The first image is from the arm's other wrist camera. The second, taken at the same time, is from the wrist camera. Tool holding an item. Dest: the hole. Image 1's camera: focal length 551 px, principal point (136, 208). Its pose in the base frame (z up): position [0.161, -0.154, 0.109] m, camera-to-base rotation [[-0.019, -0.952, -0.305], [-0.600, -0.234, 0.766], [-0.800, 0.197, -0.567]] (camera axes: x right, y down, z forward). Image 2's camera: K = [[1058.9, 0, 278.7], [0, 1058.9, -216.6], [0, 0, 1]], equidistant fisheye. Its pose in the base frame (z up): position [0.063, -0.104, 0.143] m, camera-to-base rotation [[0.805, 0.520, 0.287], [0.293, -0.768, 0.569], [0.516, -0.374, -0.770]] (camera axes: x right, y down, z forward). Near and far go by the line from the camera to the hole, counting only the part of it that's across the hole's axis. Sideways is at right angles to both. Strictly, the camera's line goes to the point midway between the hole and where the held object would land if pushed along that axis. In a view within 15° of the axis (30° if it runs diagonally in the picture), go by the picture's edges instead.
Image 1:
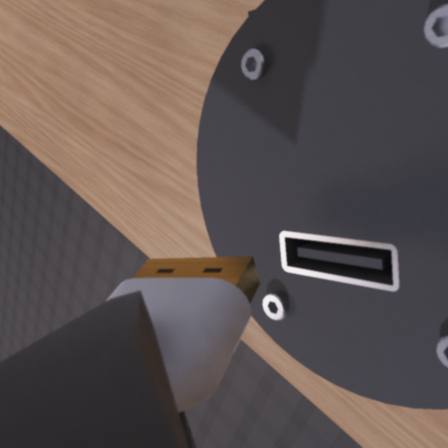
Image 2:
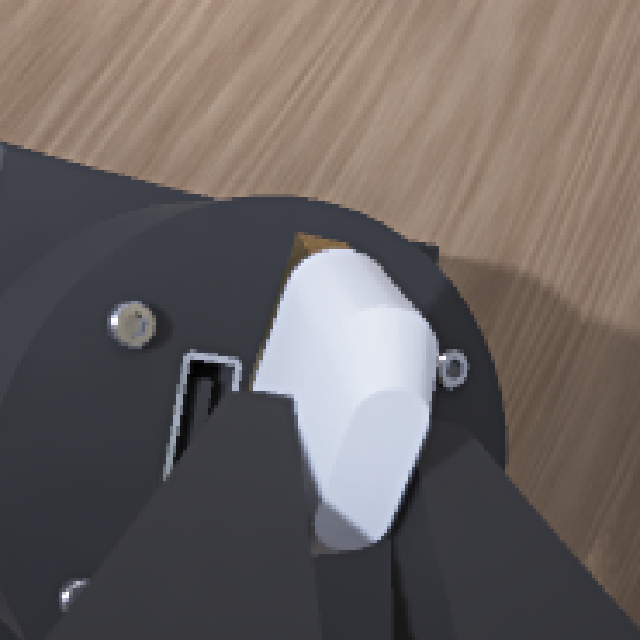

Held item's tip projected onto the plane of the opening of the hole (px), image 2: (219, 318)
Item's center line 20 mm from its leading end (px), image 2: (337, 410)
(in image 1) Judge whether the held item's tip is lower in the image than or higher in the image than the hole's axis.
Higher
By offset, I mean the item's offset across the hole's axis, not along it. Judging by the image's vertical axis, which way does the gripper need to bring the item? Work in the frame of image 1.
Down
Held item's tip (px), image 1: (202, 269)
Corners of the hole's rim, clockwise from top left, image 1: (283, 235), (392, 249), (393, 286), (286, 266)
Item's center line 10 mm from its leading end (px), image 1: (179, 303)
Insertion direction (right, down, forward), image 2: [-0.52, 0.37, 0.77]
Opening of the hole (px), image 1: (334, 258)
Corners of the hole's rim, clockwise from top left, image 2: (190, 358), (235, 365), (207, 532), (161, 528)
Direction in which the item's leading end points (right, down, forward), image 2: [-0.17, 0.12, 0.98]
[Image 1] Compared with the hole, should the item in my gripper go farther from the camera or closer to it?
It should go closer to the camera.
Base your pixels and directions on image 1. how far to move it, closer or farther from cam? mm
closer, 14.2 mm
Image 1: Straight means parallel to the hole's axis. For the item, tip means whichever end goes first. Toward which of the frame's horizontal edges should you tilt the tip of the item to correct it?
Toward the bottom edge
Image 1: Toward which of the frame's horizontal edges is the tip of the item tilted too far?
Toward the top edge
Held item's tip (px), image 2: (293, 326)
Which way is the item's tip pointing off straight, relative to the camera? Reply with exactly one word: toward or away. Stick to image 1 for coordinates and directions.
away
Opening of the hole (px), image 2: (198, 446)
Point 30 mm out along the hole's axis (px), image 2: (352, 493)
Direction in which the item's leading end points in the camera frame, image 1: [0.46, -0.46, 0.76]
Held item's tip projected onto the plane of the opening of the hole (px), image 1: (263, 248)
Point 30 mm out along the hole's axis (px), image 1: (204, 313)
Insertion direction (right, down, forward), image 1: [0.80, -0.20, 0.57]
